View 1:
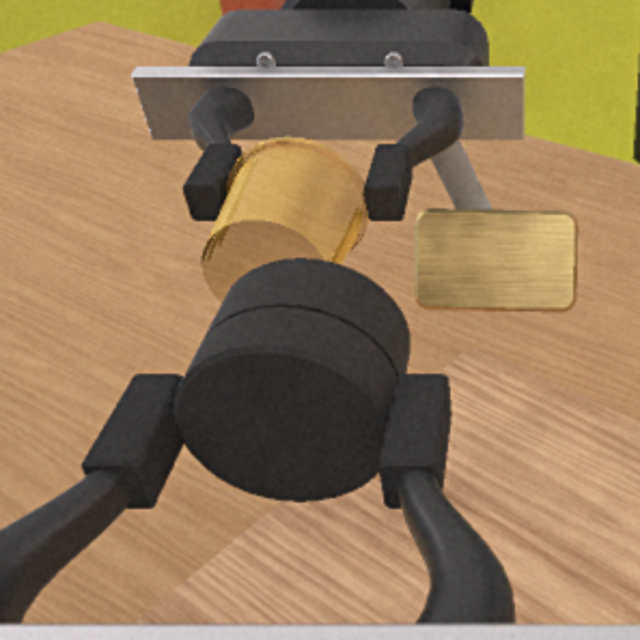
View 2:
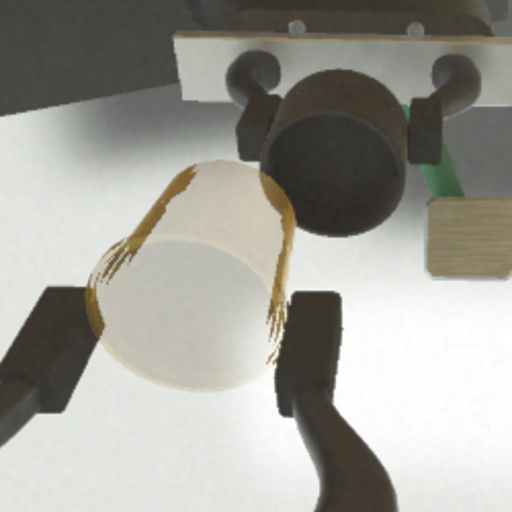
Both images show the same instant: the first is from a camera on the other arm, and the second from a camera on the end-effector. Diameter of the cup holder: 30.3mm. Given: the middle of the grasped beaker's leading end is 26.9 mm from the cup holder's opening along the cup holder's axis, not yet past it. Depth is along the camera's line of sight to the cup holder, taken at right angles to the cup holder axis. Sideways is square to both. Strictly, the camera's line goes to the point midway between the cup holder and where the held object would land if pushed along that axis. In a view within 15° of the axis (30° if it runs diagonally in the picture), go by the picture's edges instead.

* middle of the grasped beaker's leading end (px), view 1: (266, 274)
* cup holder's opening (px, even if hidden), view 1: (316, 336)
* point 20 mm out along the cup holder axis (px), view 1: (338, 272)
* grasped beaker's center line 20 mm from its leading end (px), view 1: (289, 224)
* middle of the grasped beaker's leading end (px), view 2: (229, 219)
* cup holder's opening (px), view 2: (332, 176)
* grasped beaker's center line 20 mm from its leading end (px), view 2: (204, 279)
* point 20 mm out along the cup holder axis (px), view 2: (321, 223)
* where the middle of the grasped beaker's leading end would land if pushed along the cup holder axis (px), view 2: (255, 155)
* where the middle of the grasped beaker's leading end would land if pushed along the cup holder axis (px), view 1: (226, 357)

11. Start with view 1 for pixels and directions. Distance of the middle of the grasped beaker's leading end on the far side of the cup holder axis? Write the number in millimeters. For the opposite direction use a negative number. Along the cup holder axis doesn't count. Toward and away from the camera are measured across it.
12

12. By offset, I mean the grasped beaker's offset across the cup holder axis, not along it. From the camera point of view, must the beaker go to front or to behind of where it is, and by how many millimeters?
To front, 12 mm
